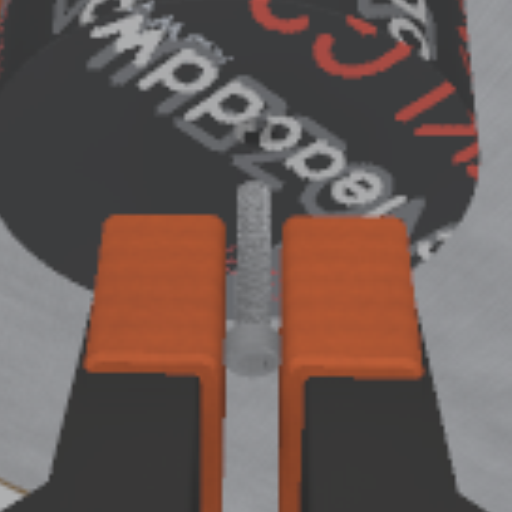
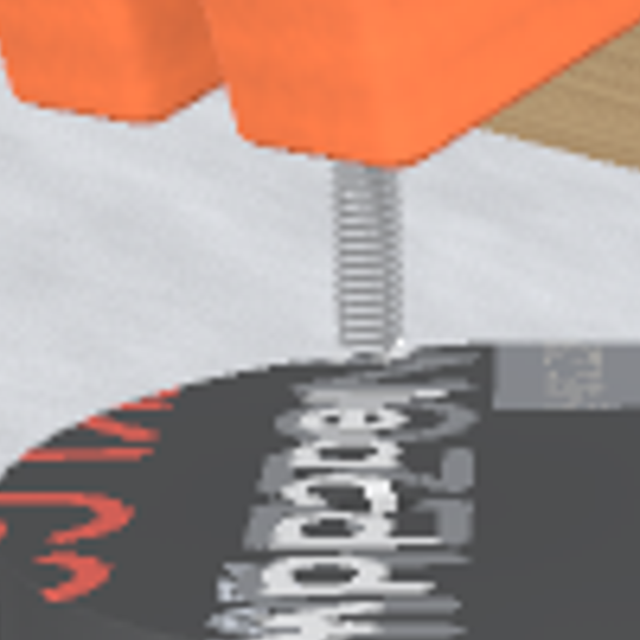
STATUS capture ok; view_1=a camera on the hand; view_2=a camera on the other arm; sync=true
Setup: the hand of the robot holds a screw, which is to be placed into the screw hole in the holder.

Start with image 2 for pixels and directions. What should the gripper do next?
It's lined up and straight, so guide it straight in.
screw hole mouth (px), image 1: (254, 135)
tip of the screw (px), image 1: (254, 191)
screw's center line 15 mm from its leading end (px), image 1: (252, 329)
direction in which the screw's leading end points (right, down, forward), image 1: [0.07, -0.79, 0.61]
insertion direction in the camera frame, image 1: [0.07, -0.79, 0.61]
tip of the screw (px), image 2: (369, 343)
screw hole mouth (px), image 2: (373, 498)
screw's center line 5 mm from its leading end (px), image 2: (366, 223)
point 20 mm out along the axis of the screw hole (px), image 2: (361, 12)
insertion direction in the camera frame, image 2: [0.05, 0.89, 0.45]
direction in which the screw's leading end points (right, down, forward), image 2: [0.05, 0.89, 0.45]
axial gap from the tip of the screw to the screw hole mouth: 6.7 mm
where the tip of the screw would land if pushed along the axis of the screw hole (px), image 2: (373, 498)
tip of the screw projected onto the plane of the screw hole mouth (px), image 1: (254, 135)
